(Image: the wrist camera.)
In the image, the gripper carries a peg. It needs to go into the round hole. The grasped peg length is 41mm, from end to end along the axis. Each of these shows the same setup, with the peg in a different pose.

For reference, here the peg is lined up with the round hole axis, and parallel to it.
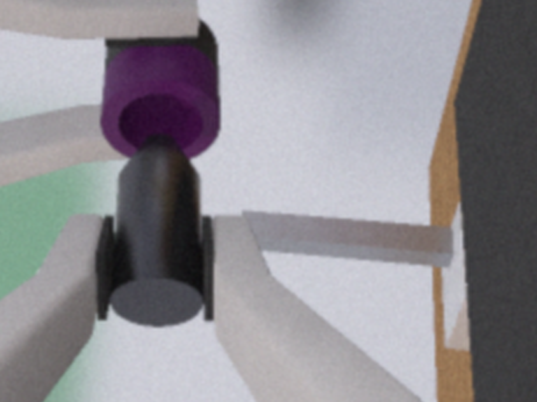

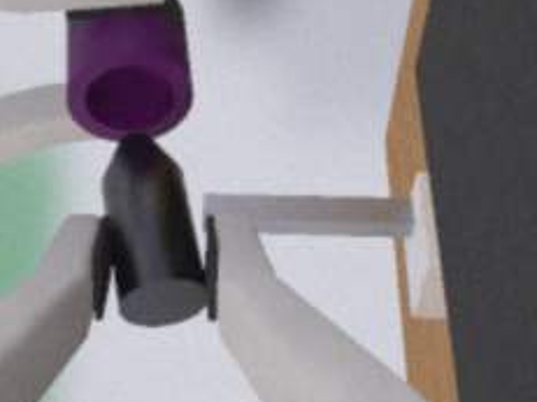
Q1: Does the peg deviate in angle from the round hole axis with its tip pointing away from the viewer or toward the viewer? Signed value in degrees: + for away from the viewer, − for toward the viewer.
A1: -1
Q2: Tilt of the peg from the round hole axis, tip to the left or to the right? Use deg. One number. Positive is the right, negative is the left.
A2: -5
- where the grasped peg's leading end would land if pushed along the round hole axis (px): (134, 130)
